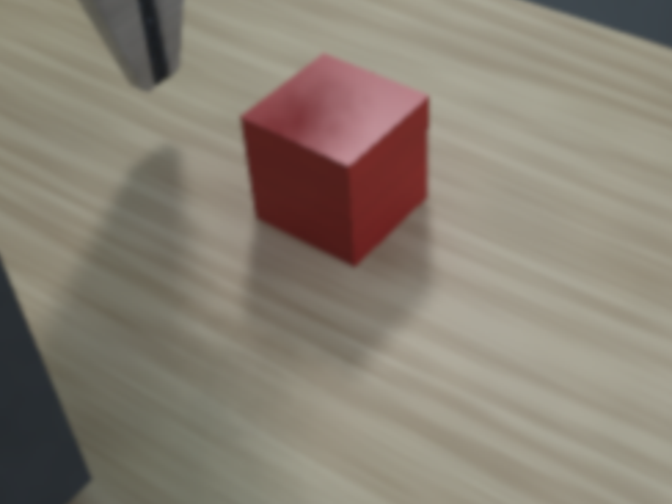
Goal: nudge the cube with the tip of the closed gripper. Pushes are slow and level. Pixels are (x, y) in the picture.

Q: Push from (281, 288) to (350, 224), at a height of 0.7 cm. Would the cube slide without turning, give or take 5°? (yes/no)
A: no
